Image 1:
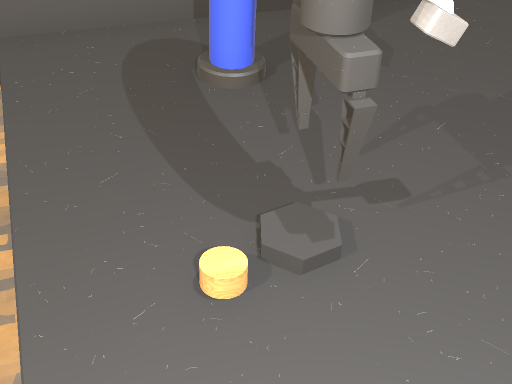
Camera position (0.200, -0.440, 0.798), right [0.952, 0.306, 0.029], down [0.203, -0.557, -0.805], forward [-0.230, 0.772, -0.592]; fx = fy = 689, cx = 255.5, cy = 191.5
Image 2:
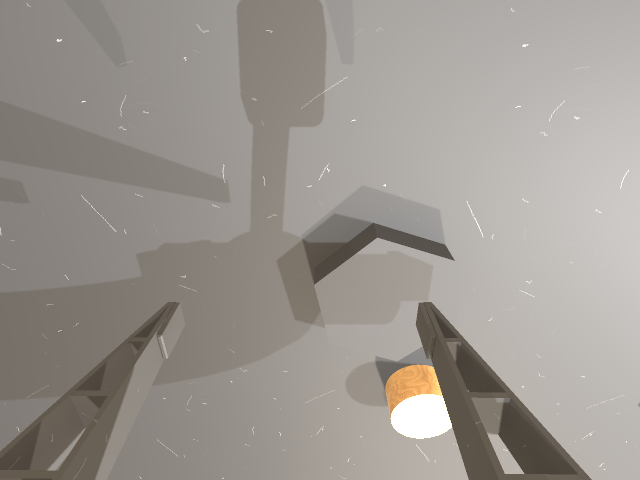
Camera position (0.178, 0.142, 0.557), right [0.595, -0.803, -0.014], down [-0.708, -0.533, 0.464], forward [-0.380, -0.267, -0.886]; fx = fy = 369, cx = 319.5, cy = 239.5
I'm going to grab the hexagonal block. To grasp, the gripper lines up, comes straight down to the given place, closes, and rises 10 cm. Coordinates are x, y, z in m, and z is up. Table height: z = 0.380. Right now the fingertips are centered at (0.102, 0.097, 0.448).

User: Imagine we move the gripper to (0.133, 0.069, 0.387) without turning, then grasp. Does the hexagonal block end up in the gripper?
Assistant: No.
